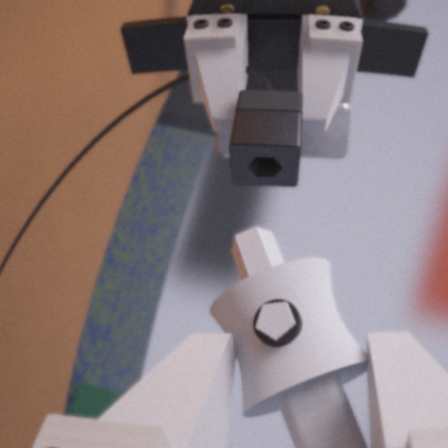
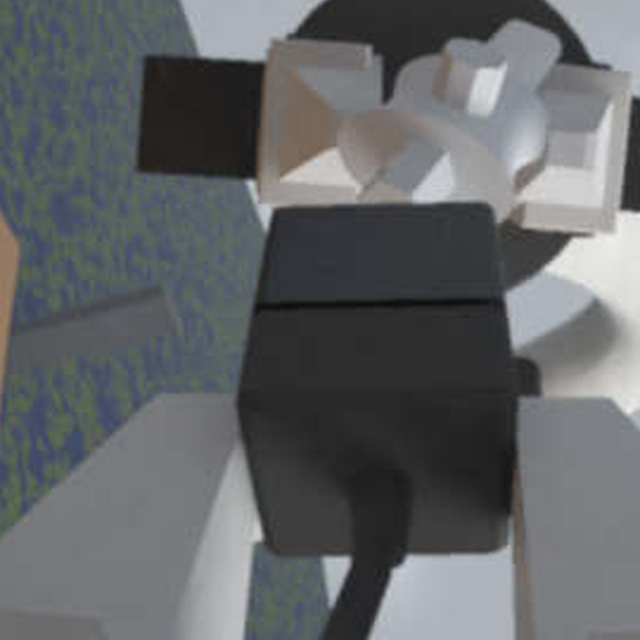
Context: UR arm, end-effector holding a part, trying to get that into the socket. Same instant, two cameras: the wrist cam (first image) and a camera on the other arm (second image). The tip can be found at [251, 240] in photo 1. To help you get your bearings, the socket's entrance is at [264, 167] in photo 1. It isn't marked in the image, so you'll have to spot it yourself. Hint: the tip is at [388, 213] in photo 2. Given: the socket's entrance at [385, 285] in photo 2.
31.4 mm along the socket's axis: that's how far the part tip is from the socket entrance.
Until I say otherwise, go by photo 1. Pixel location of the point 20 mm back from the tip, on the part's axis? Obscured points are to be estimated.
[282, 323]
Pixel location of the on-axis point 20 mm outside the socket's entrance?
[259, 227]
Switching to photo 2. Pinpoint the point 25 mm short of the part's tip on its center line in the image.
[454, 133]
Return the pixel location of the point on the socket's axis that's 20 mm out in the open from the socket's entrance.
[388, 170]
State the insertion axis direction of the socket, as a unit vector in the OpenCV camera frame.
[0.04, 0.62, -0.78]
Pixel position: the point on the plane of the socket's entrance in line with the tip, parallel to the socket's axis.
[384, 391]
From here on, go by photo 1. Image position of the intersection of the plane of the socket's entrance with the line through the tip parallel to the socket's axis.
[262, 134]
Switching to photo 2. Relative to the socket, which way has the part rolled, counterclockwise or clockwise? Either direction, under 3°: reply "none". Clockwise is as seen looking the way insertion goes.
Counterclockwise
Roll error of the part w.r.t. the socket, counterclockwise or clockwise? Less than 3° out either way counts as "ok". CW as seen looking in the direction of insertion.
Counterclockwise
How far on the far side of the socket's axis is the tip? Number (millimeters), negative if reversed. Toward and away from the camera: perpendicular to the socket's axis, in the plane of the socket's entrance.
12.9
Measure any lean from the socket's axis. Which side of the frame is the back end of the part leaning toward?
Right
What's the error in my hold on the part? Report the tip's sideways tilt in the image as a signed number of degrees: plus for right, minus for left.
-21°
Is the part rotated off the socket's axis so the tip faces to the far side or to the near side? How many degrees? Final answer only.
3° to the near side
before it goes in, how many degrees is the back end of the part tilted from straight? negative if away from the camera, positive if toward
-3°
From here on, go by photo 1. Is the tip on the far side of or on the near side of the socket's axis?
Near side
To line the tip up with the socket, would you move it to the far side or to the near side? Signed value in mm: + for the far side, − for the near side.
12.7
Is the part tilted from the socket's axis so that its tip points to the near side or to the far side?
Far side
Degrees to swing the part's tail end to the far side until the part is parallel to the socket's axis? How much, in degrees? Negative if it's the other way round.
6
